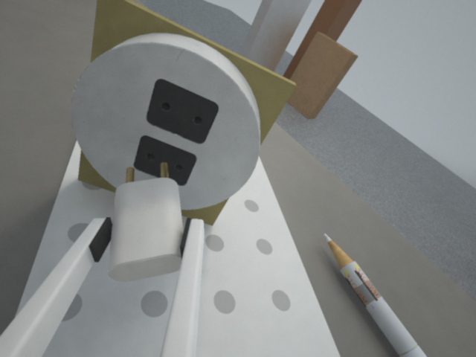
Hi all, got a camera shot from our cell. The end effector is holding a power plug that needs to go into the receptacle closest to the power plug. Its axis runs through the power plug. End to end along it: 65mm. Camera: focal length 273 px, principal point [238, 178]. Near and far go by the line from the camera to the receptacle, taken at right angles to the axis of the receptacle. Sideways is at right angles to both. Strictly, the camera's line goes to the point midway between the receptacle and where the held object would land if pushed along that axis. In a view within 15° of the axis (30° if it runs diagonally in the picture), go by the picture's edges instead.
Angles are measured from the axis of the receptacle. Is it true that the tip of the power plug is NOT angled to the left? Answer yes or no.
no
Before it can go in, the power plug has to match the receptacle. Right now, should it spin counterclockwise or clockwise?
clockwise
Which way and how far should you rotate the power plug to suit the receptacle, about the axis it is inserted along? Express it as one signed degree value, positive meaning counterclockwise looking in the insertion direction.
-24°
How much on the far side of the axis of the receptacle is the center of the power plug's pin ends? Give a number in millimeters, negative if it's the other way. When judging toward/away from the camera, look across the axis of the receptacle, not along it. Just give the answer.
-3.1
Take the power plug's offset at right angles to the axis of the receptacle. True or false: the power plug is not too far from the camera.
True
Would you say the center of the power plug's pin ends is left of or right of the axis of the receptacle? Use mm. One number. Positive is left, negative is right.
7.9
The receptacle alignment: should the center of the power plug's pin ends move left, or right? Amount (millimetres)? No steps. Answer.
Right, 7.9 mm
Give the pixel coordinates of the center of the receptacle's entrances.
[164, 162]
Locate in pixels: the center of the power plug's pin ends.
[147, 166]
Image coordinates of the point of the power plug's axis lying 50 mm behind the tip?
[148, 239]
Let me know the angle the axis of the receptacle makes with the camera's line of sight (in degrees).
39°
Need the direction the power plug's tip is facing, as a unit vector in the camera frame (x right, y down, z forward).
[-0.23, -0.70, 0.68]
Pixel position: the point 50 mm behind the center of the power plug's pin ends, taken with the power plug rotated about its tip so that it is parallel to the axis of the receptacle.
[112, 232]
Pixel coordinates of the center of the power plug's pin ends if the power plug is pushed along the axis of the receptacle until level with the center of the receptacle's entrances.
[154, 153]
